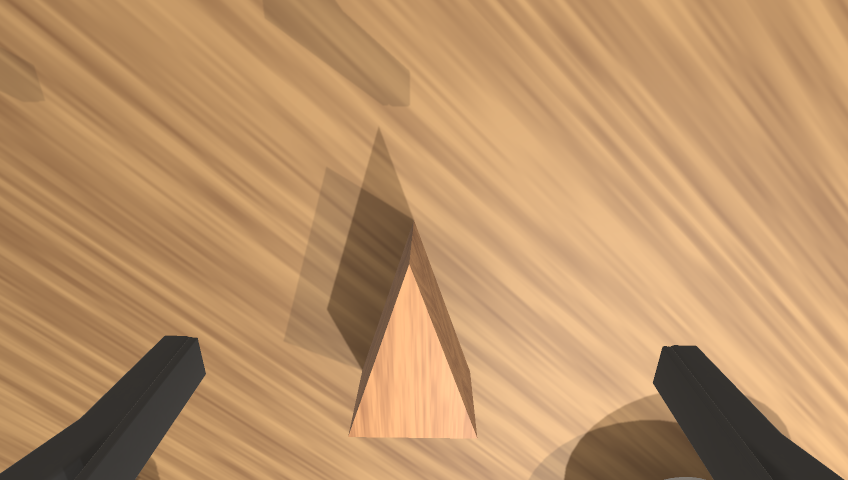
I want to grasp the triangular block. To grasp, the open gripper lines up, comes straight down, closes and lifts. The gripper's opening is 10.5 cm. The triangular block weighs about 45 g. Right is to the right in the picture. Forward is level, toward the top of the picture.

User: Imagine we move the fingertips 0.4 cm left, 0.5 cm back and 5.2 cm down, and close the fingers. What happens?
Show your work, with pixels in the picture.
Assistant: Open fingertips: [264, 269] and [574, 274]
Their height above the table: 3.4 cm
Way in: clear.
The fingers overlap it by 0.5 cm from their tips.
Width at the pads: 0.6 cm
Once gripped, the pads press on it about 20° from head-on.
Weight: about 45 g
Center of mass: [413, 353], 4.5 cm horizontally from the middle of where it's gripped
The pads can hold that.
Answer: It's held firmly, and lifts cleanly.

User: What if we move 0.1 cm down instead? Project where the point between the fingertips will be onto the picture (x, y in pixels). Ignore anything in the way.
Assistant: [428, 356]

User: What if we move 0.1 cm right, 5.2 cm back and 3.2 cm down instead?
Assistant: [430, 420]

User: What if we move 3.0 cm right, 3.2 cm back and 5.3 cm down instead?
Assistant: [510, 337]

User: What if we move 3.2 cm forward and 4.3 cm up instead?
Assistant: [423, 380]
